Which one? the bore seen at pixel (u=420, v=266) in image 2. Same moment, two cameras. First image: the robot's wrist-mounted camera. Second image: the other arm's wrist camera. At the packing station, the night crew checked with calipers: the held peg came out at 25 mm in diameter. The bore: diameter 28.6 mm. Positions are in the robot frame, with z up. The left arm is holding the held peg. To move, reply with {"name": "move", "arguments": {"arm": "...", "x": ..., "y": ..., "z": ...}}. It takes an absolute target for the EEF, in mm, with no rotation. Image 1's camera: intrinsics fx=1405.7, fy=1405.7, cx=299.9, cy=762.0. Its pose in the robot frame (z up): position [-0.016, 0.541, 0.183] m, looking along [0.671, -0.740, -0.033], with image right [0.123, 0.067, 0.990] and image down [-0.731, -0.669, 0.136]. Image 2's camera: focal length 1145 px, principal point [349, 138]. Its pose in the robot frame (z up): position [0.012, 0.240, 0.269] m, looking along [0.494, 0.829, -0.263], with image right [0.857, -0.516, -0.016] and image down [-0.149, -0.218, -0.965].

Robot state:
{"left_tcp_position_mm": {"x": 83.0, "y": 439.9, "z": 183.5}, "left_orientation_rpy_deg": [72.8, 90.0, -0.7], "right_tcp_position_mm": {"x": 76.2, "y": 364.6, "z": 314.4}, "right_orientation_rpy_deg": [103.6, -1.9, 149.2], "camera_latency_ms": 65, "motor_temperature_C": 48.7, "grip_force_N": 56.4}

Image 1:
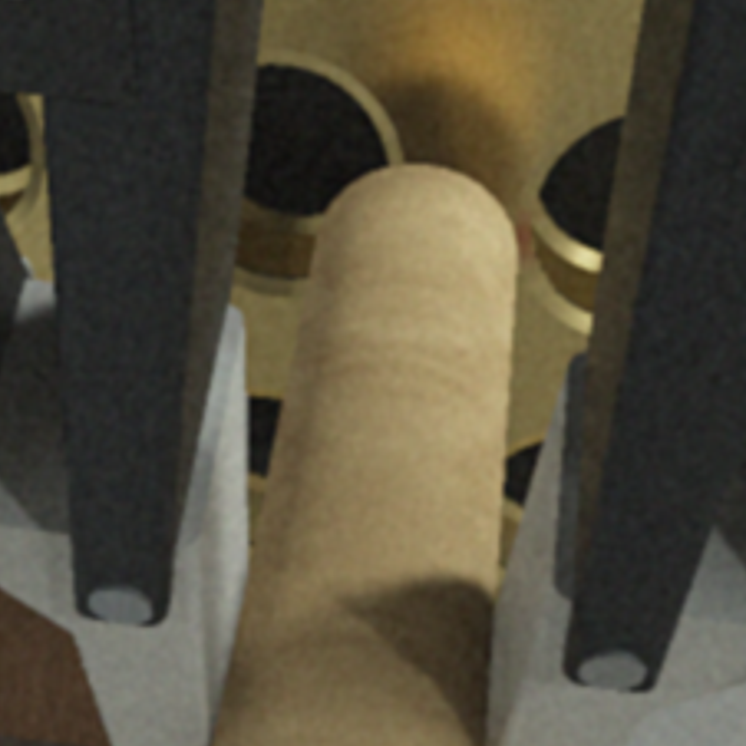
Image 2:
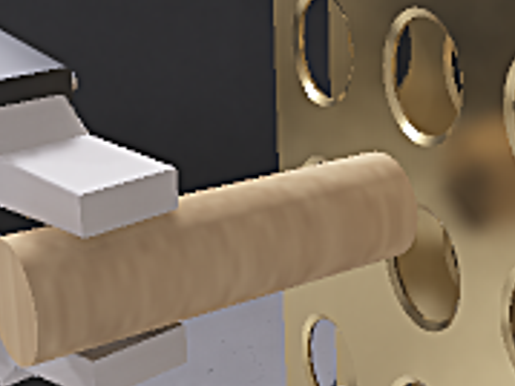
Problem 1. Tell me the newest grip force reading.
56.4 N
